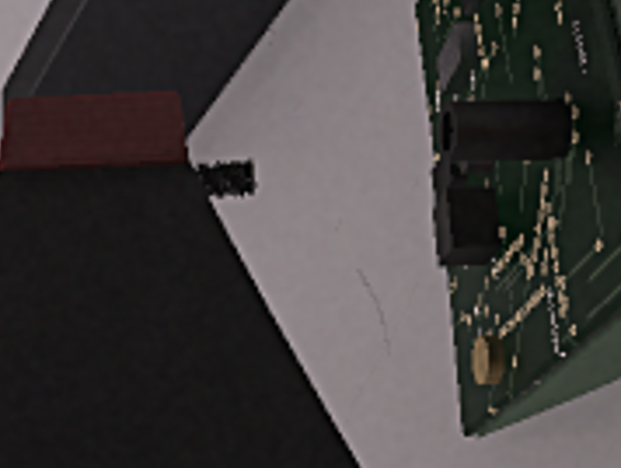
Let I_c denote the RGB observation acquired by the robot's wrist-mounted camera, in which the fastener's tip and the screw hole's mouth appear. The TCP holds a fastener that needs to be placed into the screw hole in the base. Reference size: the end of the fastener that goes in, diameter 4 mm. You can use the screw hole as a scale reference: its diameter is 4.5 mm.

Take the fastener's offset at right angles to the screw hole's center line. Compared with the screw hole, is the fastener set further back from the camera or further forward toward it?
Further forward
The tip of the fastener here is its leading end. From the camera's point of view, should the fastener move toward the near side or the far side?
Toward the far side.
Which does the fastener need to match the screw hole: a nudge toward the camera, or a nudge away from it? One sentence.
It needs a nudge away from the camera.
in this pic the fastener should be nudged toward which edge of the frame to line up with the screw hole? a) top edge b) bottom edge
a
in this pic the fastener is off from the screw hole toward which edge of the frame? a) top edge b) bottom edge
b
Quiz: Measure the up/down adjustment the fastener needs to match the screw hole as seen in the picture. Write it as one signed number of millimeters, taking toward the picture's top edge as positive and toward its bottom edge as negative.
+4.8 mm
